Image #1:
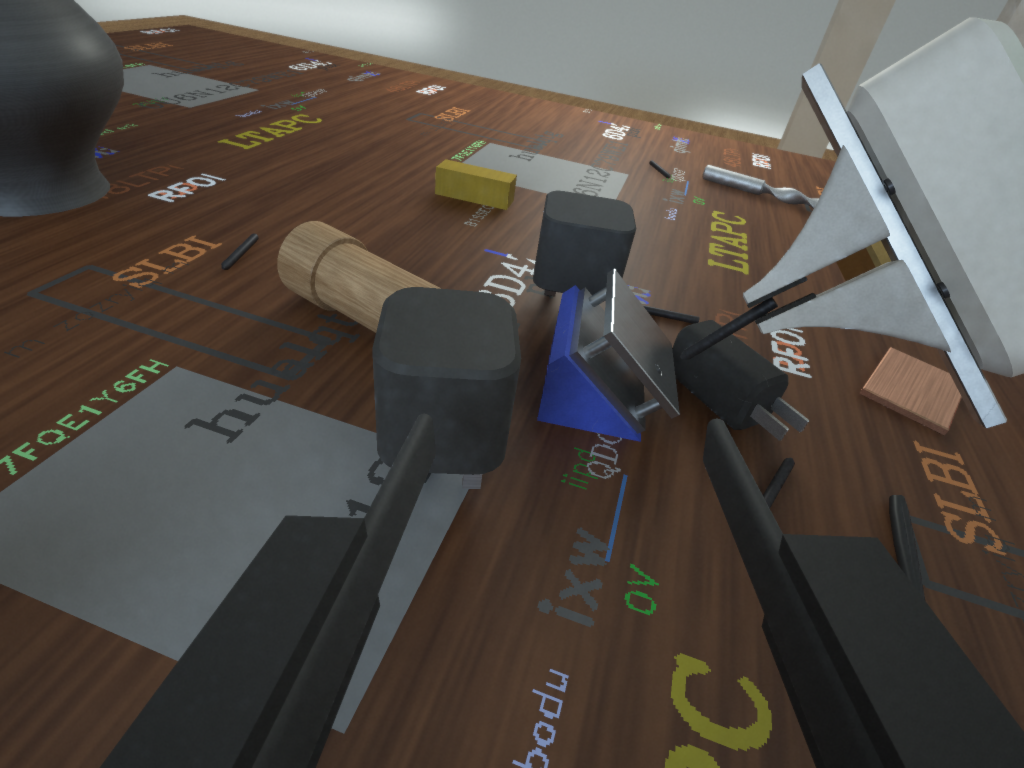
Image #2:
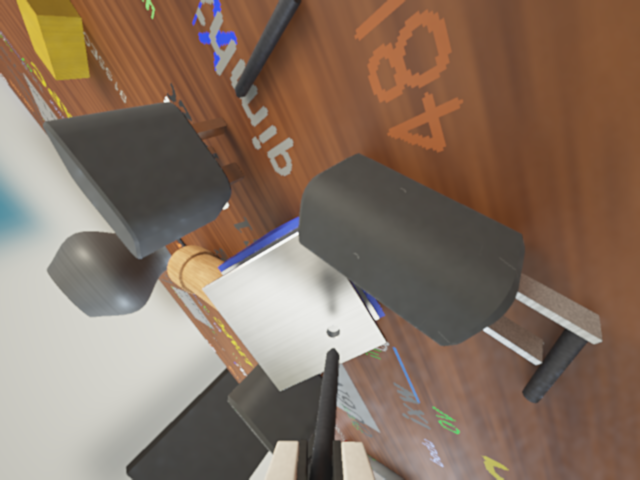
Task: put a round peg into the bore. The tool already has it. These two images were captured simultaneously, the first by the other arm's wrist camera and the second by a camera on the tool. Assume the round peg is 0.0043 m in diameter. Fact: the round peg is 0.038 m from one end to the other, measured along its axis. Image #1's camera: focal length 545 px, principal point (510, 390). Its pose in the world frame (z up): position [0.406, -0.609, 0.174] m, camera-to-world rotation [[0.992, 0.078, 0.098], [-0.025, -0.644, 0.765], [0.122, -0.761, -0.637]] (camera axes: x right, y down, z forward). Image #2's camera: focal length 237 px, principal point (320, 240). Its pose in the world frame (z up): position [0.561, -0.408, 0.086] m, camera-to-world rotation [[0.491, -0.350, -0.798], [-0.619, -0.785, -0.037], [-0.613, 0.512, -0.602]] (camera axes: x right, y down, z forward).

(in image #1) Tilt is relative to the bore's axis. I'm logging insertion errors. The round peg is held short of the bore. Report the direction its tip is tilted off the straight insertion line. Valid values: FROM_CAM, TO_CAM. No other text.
FROM_CAM

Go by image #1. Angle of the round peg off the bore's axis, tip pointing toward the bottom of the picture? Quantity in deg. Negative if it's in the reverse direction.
4

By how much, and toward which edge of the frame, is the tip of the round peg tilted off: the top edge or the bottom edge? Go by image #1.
4° toward the bottom edge

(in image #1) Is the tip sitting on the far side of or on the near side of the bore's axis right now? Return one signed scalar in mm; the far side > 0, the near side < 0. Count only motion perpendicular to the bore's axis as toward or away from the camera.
0.8
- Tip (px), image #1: (681, 357)
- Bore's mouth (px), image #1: (658, 369)
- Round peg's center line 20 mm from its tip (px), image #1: (727, 329)
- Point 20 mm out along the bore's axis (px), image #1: (705, 345)
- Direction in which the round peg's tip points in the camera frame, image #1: [-0.69, 0.49, 0.53]
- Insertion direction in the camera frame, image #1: [-0.75, 0.43, 0.50]
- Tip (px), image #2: (333, 349)
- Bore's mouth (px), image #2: (333, 332)
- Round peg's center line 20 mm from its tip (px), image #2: (327, 410)
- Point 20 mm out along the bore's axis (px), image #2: (333, 377)
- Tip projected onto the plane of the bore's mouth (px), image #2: (333, 330)
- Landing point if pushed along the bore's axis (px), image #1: (659, 369)
